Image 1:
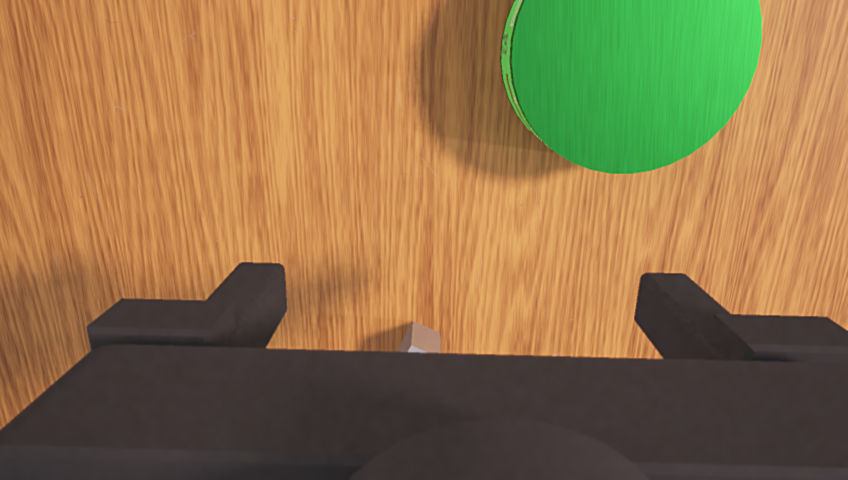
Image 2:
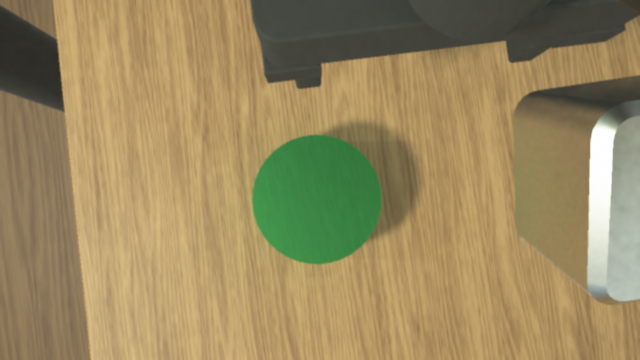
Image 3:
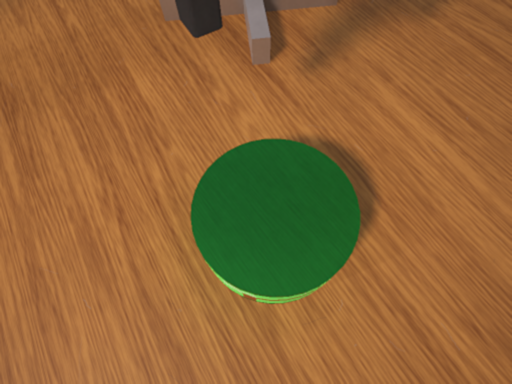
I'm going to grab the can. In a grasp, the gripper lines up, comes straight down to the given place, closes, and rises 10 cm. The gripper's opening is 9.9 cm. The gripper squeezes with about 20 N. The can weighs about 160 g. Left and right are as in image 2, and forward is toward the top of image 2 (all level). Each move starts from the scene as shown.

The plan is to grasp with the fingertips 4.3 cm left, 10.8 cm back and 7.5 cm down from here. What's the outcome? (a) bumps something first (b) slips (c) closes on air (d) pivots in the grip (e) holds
b

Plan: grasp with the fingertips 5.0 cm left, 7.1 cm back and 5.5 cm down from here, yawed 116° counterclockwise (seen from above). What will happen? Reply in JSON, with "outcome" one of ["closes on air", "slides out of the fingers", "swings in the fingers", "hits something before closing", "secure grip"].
{"outcome": "closes on air"}

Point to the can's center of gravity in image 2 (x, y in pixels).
(317, 199)

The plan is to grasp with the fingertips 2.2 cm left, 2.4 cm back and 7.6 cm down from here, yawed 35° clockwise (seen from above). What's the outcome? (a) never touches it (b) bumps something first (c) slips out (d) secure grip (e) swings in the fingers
a

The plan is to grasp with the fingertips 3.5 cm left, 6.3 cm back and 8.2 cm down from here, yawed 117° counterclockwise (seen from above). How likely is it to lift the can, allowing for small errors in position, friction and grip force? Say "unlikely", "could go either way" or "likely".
likely

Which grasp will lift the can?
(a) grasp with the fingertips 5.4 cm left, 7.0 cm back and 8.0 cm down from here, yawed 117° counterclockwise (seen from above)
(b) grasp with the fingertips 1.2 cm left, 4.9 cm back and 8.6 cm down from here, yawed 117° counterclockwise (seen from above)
(a)
